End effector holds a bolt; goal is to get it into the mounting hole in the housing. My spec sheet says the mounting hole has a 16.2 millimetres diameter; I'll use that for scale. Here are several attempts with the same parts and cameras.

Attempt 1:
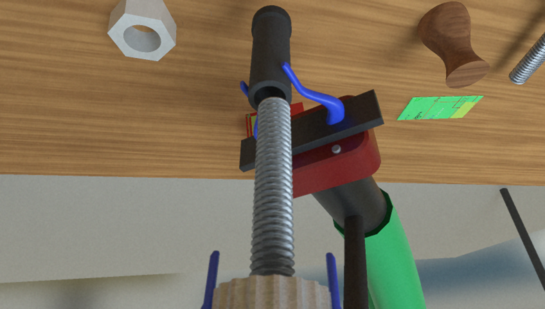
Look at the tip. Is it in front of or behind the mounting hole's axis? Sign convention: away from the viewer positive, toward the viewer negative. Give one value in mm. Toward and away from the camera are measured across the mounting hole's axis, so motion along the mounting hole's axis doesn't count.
-0.3
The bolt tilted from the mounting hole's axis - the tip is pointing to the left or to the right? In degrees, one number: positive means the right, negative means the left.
0.0
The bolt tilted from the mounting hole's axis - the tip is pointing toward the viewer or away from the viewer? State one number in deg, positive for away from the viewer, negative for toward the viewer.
-2.6
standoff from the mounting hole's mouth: 7.2 mm

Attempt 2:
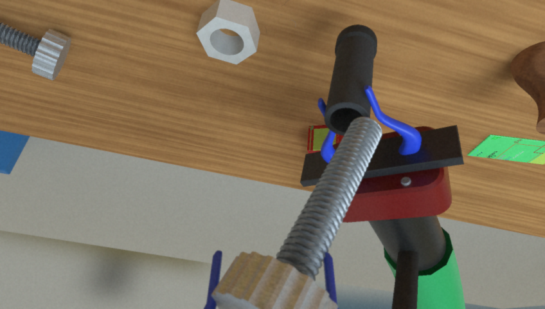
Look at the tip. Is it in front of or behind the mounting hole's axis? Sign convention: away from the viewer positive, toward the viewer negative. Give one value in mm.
1.7
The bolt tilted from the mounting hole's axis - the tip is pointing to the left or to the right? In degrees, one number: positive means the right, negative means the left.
15.2
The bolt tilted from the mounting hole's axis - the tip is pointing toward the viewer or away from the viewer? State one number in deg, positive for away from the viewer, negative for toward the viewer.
2.7
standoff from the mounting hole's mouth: 3.4 mm

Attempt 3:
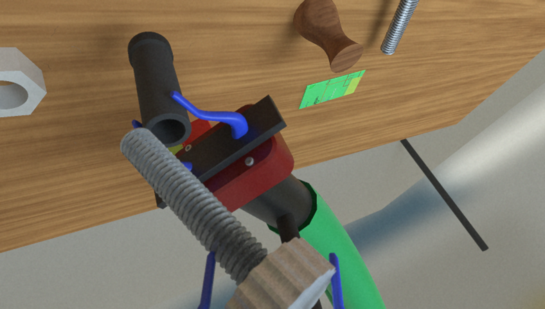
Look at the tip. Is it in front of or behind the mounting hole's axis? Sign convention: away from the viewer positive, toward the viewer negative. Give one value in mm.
-0.7
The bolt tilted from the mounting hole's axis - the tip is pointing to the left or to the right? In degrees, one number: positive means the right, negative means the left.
-23.5
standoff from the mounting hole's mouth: 3.8 mm

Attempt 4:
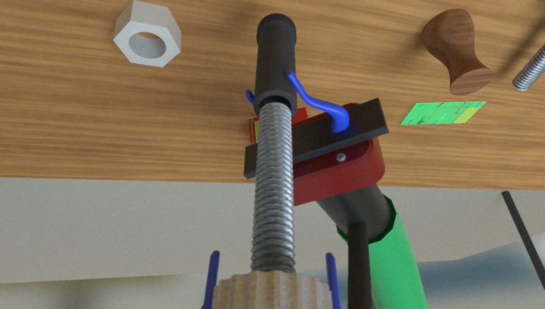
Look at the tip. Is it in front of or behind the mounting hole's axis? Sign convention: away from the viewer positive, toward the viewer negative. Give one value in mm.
0.0
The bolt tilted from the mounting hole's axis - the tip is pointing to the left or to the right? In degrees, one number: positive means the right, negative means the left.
0.0
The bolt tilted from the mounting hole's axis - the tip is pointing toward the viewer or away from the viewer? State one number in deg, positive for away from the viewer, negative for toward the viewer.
0.0
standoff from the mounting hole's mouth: 4.3 mm

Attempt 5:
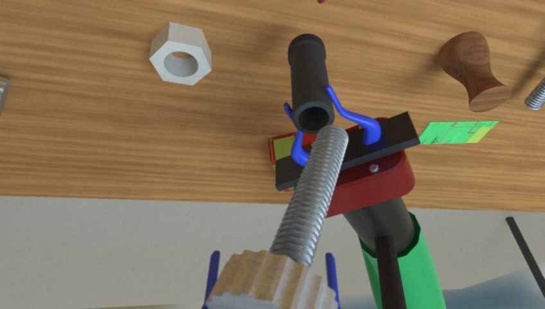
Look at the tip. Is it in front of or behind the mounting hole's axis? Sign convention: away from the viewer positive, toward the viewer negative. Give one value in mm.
5.0
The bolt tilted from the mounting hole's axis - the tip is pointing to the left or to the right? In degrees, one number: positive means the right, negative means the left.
17.0
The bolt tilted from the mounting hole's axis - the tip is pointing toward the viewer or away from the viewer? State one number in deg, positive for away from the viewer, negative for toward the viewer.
9.0
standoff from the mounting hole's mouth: 10.6 mm

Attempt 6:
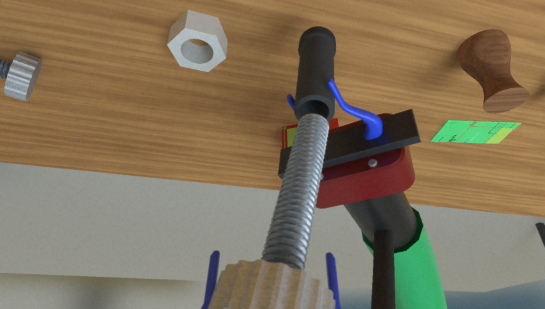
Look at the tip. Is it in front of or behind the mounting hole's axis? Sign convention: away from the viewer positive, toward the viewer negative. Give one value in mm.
-3.9
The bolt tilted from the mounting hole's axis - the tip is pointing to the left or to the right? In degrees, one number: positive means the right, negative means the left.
6.4
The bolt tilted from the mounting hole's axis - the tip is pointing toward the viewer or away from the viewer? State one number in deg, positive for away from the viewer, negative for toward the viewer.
3.0
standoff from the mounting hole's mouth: 15.4 mm

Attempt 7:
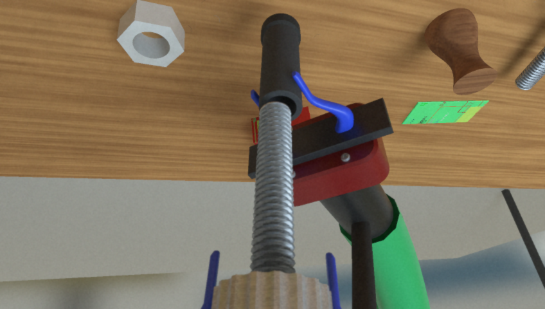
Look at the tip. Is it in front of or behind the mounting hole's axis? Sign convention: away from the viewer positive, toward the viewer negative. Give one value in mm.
-0.7
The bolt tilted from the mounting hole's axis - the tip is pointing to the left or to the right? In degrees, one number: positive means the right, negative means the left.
0.0
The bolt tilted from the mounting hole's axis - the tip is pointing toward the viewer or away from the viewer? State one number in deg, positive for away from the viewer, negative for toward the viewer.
0.0
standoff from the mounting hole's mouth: 4.3 mm

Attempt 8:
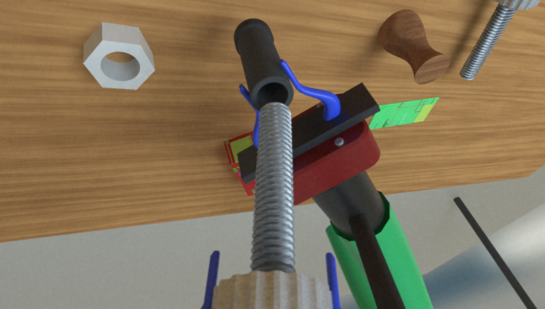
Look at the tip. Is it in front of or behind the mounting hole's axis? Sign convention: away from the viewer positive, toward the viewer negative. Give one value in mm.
4.4
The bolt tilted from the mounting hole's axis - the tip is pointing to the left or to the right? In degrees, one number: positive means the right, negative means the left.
12.8
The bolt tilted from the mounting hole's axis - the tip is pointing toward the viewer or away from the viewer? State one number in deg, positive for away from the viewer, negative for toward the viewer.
-4.1
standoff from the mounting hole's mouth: 8.3 mm
